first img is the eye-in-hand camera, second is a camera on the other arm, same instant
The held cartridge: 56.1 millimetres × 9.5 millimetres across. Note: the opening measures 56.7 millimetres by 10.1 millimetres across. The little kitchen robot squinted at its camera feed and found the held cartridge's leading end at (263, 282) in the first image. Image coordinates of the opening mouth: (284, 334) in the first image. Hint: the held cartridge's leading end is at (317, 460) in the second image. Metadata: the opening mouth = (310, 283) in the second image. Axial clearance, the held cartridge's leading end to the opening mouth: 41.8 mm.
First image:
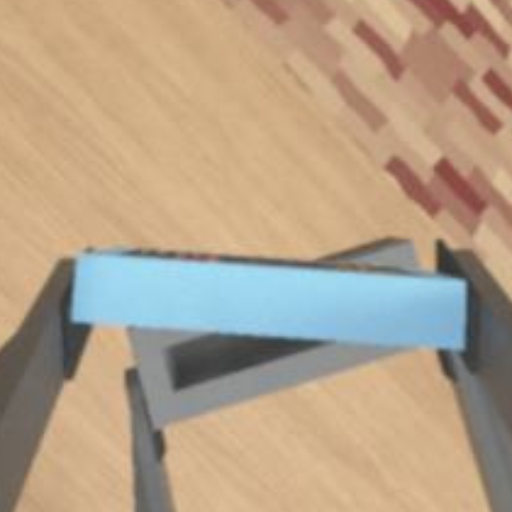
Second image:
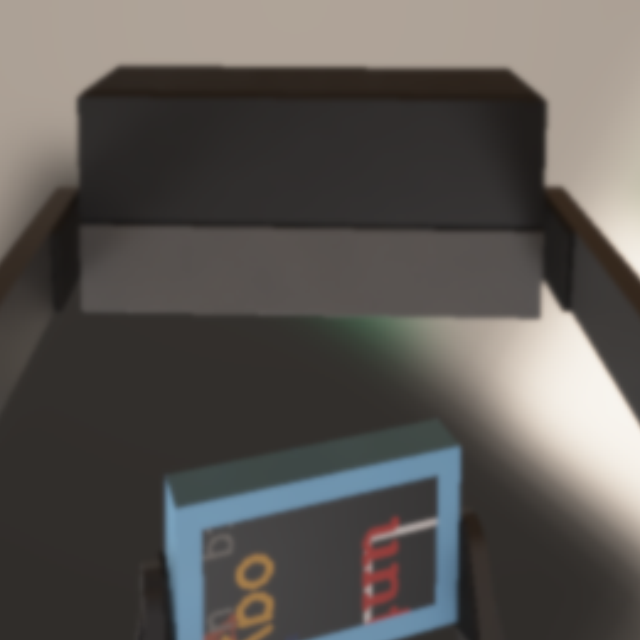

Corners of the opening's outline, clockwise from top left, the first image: (161, 348), (393, 276), (407, 319), (173, 392)
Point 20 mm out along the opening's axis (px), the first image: (288, 346)
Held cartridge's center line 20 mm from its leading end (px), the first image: (265, 291)
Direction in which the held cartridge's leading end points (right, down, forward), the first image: [0.03, 0.17, 0.98]
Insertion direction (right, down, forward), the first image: [0.03, 0.17, 0.99]
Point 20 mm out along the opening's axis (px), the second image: (309, 397)
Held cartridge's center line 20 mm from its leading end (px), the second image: (316, 558)
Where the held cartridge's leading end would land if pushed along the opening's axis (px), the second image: (318, 247)
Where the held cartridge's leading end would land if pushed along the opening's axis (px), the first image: (259, 269)
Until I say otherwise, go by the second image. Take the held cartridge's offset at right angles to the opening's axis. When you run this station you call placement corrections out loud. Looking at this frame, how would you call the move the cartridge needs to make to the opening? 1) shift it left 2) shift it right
1
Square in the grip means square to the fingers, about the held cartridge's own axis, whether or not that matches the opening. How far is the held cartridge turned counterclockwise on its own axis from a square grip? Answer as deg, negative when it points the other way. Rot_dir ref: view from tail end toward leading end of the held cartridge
-5
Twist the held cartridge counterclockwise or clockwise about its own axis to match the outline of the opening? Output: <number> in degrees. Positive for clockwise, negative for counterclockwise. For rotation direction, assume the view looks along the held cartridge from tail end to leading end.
-21
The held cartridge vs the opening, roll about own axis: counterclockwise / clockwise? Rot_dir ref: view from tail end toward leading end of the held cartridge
Clockwise
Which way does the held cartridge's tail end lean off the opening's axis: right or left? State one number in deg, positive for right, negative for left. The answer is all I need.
0
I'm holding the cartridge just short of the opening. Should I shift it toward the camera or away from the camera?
I should shift it toward the camera.
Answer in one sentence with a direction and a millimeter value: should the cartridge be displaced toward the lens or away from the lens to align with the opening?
It should be displaced 15.7 mm toward the lens.
